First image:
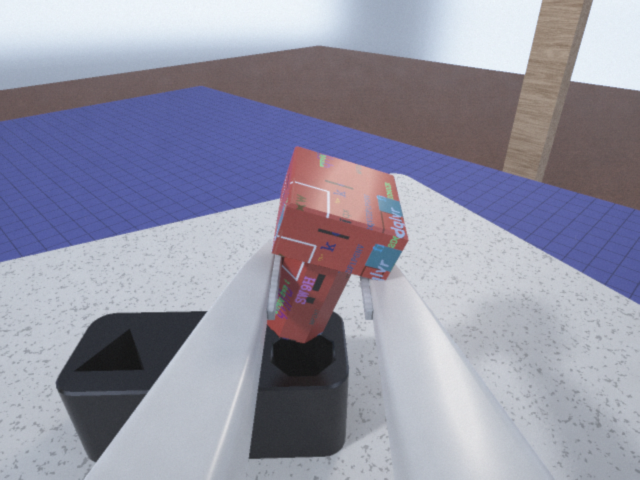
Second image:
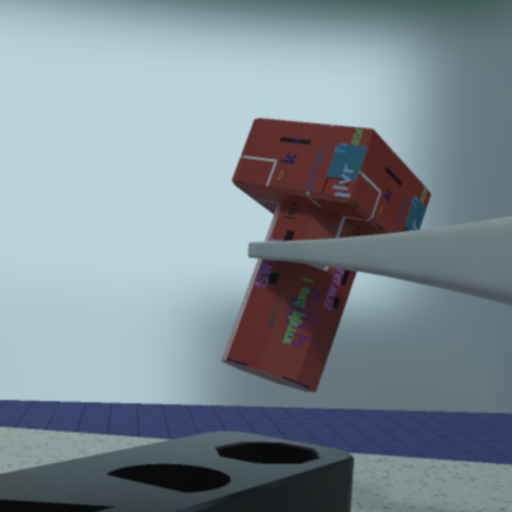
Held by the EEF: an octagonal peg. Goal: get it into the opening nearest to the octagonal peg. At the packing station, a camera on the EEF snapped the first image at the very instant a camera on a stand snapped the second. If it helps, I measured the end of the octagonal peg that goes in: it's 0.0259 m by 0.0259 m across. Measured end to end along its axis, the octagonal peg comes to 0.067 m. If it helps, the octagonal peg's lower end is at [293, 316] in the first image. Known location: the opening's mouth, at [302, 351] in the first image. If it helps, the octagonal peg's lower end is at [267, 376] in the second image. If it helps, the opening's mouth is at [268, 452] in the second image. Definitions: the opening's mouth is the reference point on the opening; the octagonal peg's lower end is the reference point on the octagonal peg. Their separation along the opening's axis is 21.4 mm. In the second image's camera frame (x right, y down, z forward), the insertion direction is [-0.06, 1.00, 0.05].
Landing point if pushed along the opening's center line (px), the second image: [263, 454]
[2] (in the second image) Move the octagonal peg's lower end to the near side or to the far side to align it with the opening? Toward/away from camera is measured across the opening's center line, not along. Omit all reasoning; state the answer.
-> Far side
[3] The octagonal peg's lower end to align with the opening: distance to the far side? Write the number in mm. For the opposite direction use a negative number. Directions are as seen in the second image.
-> 3.2
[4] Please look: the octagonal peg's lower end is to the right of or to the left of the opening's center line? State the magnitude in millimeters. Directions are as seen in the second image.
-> Left, 1.4 mm
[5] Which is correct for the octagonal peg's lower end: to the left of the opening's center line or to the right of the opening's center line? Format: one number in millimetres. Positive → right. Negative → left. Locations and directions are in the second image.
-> -1.4
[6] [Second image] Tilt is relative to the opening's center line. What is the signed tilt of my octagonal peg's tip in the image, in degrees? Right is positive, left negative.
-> -16°
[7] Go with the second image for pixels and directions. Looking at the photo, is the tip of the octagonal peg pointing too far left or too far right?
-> It's pointing too far left.
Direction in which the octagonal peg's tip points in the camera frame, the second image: [-0.32, 0.93, -0.16]
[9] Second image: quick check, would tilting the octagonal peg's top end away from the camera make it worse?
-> yes
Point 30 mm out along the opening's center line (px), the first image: [301, 299]
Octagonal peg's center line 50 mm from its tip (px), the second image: [326, 209]
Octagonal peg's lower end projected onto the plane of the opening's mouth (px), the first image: [295, 352]
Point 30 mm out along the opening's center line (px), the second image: [275, 344]
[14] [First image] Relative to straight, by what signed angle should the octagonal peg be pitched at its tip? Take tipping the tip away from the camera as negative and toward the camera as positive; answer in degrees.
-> +8°
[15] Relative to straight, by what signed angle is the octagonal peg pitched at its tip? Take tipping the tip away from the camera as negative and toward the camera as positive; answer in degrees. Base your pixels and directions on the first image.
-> -8°
